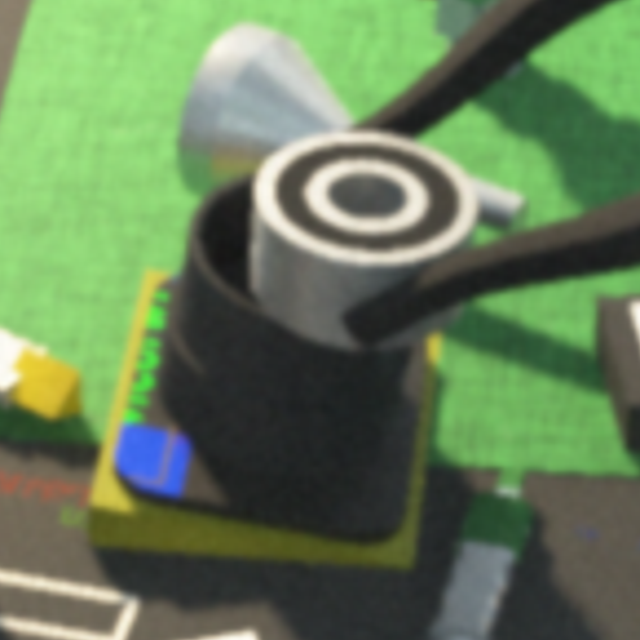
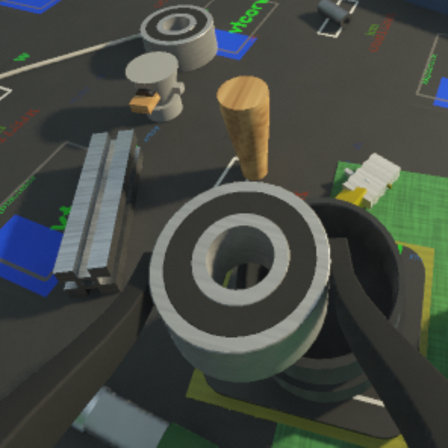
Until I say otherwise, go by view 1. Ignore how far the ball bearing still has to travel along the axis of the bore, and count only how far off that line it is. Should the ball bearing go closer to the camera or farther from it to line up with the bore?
Farther

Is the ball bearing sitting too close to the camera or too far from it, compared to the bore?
Too close

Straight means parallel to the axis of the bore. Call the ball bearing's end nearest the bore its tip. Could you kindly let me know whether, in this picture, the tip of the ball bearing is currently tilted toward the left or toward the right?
The tip is tilted toward the right.

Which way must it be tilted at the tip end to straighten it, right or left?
left

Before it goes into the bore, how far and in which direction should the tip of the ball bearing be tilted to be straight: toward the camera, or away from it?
2° away from the camera

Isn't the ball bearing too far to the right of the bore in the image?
Yes

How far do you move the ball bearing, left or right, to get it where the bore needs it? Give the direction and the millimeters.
13 mm left

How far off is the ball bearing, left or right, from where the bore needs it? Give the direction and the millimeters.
13 mm right
